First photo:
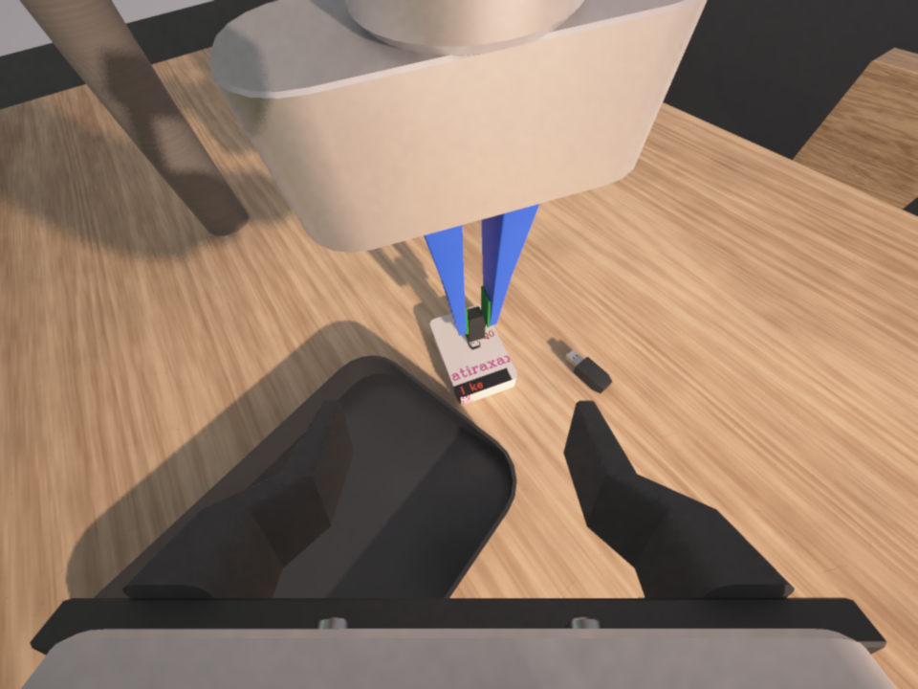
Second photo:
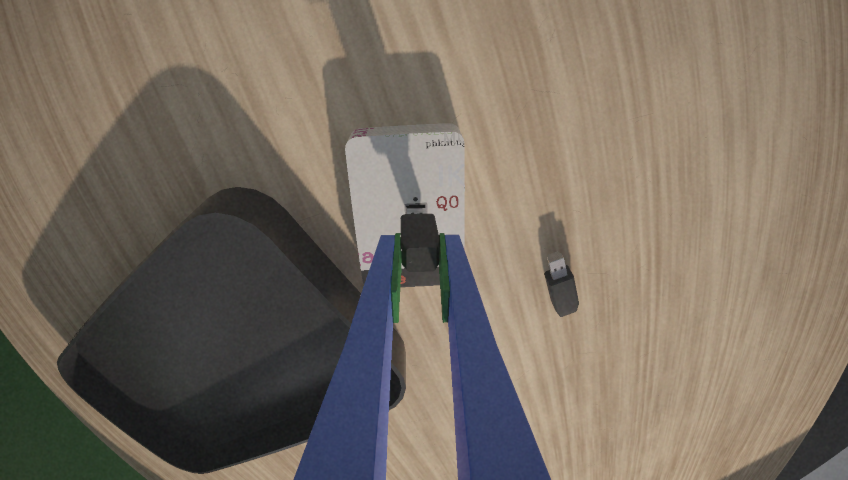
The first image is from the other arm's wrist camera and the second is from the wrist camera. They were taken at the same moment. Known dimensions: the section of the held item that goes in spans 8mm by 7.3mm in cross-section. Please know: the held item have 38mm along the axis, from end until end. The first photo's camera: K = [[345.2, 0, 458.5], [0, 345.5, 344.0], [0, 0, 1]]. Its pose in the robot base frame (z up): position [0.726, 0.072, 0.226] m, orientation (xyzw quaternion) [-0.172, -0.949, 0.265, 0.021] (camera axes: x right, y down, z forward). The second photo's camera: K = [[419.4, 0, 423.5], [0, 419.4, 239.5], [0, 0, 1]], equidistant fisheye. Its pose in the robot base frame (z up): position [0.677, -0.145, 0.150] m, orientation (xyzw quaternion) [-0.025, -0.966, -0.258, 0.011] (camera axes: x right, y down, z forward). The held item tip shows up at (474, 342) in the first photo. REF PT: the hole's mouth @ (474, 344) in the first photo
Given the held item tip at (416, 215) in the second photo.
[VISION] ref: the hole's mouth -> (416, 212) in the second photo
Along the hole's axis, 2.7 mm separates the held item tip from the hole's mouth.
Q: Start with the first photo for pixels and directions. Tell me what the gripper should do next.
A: Swing the held item's rear end 2.8 deg to the near side, pivoting on its tip. Twist it 2.3 deg counterclockwise, as seen from its rear end. Then push it straight in.
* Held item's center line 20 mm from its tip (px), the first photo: (474, 327)
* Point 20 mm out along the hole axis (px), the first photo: (473, 330)
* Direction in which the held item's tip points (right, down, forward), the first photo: [0.03, 0.55, 0.83]
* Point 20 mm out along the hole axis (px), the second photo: (417, 234)
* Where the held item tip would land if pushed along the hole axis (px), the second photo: (416, 213)
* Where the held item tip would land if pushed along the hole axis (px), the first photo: (474, 344)
